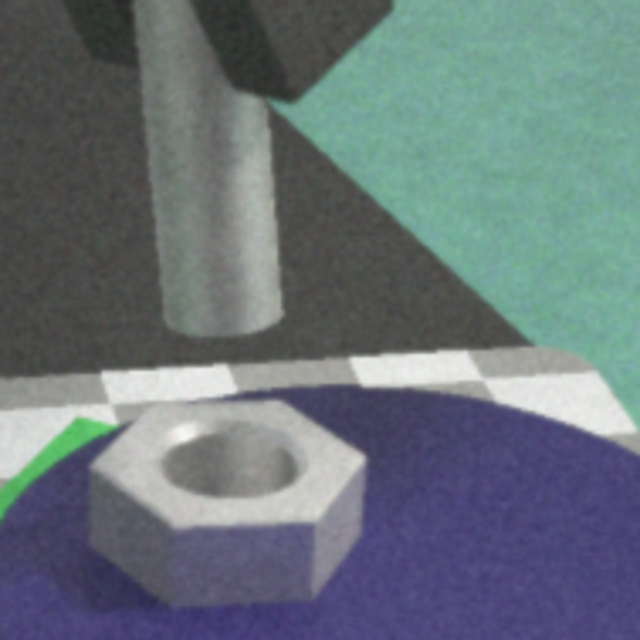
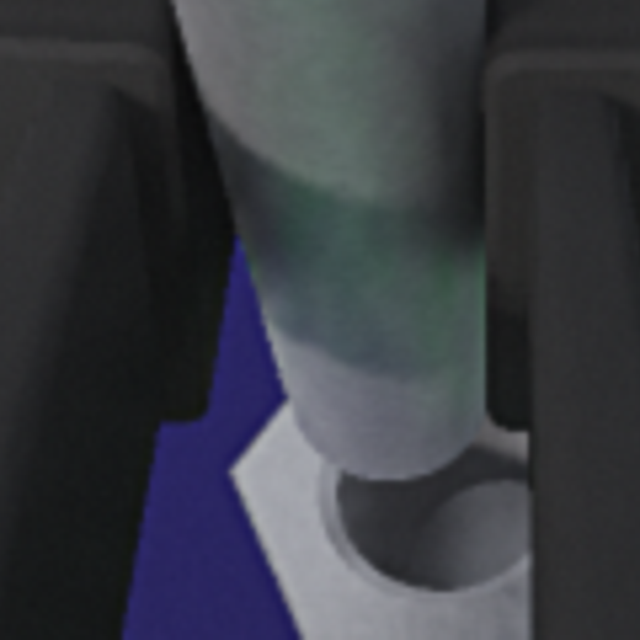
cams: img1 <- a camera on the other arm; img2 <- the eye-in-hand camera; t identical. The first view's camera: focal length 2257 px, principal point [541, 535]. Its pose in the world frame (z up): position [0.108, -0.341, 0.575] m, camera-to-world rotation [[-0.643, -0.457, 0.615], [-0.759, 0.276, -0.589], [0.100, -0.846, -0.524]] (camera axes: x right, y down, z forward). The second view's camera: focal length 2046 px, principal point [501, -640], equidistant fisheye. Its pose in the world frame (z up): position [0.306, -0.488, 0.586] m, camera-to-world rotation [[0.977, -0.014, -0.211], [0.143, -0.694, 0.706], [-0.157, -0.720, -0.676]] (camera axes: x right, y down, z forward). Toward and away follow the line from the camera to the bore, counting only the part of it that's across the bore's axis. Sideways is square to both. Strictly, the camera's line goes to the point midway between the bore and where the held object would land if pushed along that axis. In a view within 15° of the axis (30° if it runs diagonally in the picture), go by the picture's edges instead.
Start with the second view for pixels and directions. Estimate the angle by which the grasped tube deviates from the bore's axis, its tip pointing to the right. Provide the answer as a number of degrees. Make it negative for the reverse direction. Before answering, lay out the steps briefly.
Tip at [389, 387]
30 mm back along its center line: [358, 183]
If it were straight, that would be at [254, 184]
The difference has a component of 86.7 px to the right
At about 21.99 px/mm, that's 86.7 / 21.99 = 3.9 mm
Its top leans asin(3.9 / 30) = 7° that way, so its tip points to the left
Answer: -7
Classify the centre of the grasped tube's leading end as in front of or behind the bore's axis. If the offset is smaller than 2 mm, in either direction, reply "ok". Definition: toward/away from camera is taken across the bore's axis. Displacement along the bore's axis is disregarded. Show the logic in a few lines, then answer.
The second view: tip at [389, 387], bore at [441, 484]
The first view: tip at [223, 316], bore at [229, 458]
Let g be the gap along the axis, d the offset away from the second view's camera, and s the offset to the right in the second view
s ≈ 0.8 mm
In the second view it looks 6.4 mm out along the axis: 0.32 g + 0.95 d - 0.01 s = 6.4
In the first view it looks 14.2 mm out along the axis: 0.86 g - 0.49 d + 0.12 s = 14.2
Solving: g = 17.0 mm, d = 1.0 mm
Answer: ok
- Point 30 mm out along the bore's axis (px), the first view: [238, 192]
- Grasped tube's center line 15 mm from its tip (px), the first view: [211, 170]
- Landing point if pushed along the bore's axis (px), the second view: [442, 464]
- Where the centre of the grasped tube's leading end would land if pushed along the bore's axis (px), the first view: [219, 462]
